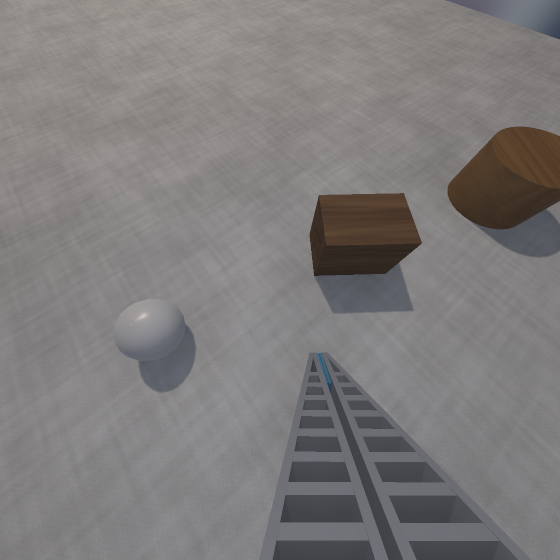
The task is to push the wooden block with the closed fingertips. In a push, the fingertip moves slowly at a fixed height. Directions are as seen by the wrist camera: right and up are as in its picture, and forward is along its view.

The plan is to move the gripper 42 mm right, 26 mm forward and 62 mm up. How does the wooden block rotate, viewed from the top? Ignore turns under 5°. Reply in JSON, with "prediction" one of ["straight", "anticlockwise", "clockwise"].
{"prediction": "anticlockwise"}
